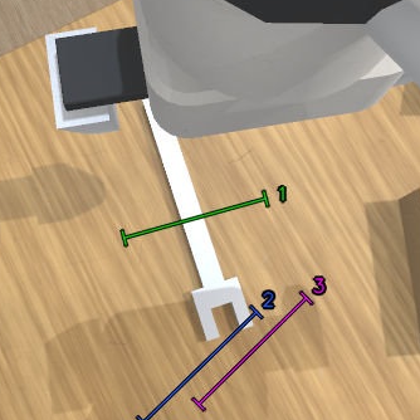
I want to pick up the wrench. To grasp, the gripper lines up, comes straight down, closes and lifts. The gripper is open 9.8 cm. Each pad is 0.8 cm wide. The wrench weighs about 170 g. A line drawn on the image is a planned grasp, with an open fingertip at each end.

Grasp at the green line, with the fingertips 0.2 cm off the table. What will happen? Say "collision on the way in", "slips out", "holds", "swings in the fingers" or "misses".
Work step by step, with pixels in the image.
Open fingertips: (124, 237) and (265, 198)
Way in: clear.
The fingers overlap it by 0.6 cm from their tips.
Width at the pads: 1.4 cm
Once gripped, the pads press on it head-on.
Weight: about 170 g
Center of mass: (192, 220), 0.2 cm horizontally from the middle of where it's gripped
The pads can hold that.
Answer: holds
